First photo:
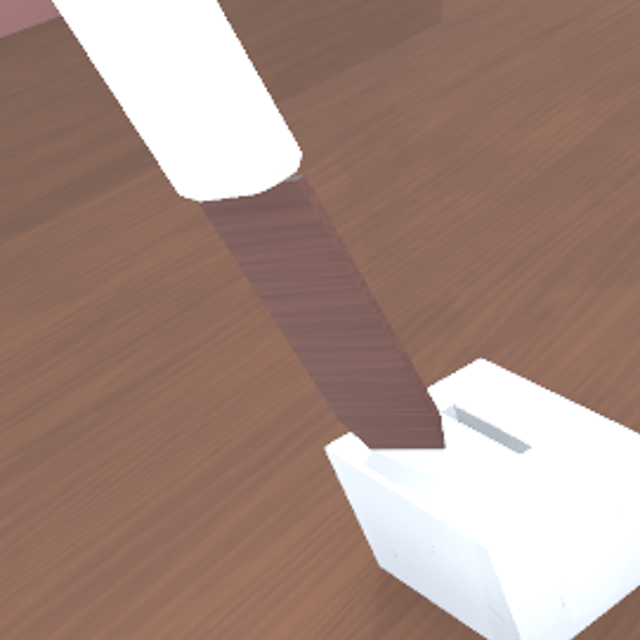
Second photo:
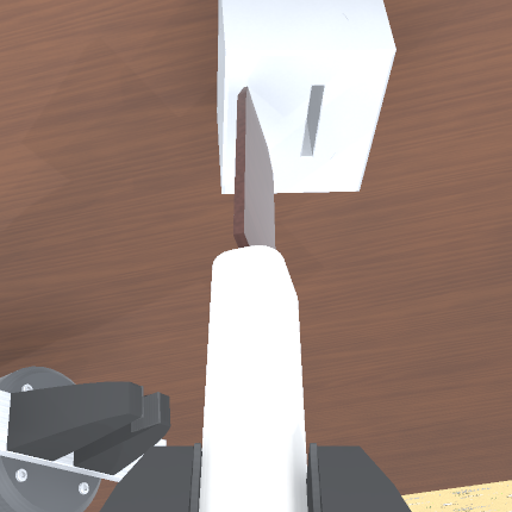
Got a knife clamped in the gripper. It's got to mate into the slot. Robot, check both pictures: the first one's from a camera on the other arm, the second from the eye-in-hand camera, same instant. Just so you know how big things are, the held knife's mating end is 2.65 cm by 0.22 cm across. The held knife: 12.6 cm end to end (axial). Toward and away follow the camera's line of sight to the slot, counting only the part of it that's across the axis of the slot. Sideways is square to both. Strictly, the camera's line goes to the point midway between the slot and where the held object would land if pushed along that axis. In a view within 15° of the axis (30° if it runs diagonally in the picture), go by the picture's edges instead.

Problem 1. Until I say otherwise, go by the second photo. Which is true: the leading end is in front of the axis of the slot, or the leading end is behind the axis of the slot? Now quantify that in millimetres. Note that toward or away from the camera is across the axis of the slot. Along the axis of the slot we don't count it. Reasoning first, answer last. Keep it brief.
The second photo: leading end at (256, 118), slot at (312, 123)
The first photo: leading end at (407, 448), slot at (485, 428)
Let g be the gap along the axis, d the offset away from the second photo's camera, and s the offset to the right in the second photo
s ≈ -14.7 mm
In the second photo it looks -3.7 mm out along the axis: 0.73 g + 0.68 d + 0.03 s = -3.7
In the first photo it looks 0.3 mm out along the axis: 0.84 g - 0.42 d + 0.33 s = 0.3
Solving: g = 2.4 mm, d = -7.4 mm
Answer: In front, 7.4 mm
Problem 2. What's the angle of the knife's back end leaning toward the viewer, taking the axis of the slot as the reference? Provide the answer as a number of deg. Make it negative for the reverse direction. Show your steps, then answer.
If it were straight, the knife would be seen about 46° from end-on
It's seen about 35° from end-on
Its back end leans 46 - 35 = 11° toward the viewer, so its leading end points away from the viewer
Answer: 11
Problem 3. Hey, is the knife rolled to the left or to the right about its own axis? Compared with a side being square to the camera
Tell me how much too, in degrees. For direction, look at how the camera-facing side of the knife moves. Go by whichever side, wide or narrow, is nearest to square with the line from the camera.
Left, 15°
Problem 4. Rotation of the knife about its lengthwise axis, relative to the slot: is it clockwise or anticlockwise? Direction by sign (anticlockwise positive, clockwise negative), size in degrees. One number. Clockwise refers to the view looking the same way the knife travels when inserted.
18
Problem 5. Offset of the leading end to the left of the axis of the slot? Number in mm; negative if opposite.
14.7
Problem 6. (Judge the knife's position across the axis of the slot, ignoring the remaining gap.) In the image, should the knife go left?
No
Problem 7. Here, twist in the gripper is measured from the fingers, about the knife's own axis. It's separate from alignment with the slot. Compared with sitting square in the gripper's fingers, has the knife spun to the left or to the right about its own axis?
Left
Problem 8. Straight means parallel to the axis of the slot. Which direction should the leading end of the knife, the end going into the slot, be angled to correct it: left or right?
left
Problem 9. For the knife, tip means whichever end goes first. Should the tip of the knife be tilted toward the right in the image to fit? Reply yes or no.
no
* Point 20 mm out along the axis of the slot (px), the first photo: (458, 347)
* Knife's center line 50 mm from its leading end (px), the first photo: (269, 221)
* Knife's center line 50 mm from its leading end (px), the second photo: (256, 254)
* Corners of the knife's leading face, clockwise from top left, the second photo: (243, 87), (247, 86), (268, 147), (264, 148)
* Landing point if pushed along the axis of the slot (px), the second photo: (255, 112)
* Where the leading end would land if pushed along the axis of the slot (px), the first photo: (411, 457)
